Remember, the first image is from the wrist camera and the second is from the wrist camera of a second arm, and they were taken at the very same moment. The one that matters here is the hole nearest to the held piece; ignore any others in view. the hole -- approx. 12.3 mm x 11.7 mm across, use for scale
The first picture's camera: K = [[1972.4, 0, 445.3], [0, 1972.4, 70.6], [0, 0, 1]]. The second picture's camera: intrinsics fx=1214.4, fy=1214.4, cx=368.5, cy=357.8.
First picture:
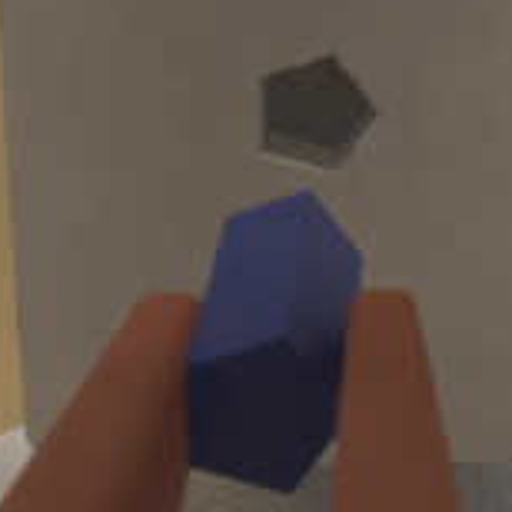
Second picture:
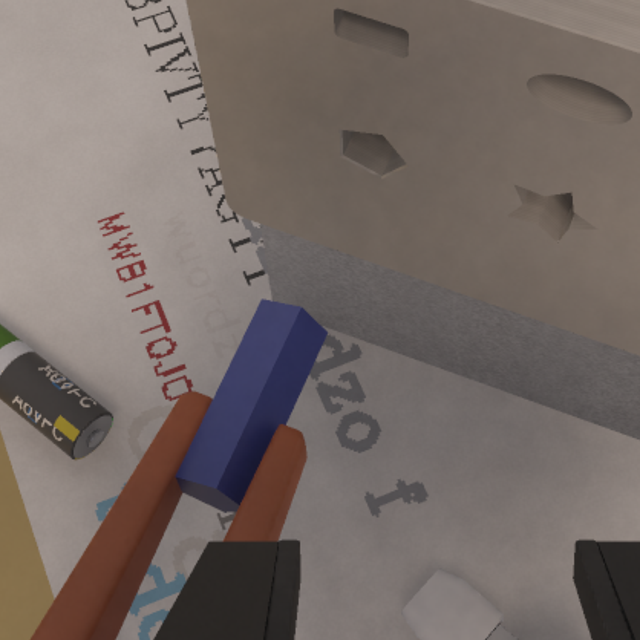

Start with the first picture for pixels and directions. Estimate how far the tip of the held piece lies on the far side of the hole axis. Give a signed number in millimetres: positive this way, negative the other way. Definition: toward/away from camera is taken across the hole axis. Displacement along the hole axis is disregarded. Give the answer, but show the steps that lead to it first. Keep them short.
The first picture: tip at (288, 256), hole at (314, 115)
The second picture: tip at (292, 319), hole at (370, 153)
Let g be the gap along the axis, d the offset away from the first picture's camera, and s the offset to the right in the first picture
s ≈ -0.2 mm
In the first picture it looks 12.0 mm out along the axis: 0.28 g + 0.96 d = 12.0
In the second picture it looks 29.2 mm out along the axis: 0.85 g + 0.52 d - 0.03 s = 29.2
Solving: g = 32.5 mm, d = 3.0 mm
Answer: 3.0
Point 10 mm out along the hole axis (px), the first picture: (309, 144)
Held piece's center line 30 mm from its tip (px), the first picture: (262, 405)
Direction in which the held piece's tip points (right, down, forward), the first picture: [-0.02, -0.25, 0.97]
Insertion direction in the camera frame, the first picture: [-0.02, -0.25, 0.97]
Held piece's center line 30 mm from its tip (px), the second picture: (214, 484)
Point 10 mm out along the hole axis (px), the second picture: (348, 200)
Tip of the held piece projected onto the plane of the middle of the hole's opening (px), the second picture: (366, 162)
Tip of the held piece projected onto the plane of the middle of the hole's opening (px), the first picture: (307, 145)
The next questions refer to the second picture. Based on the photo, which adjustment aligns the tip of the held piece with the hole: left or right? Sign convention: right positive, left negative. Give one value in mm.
0.0
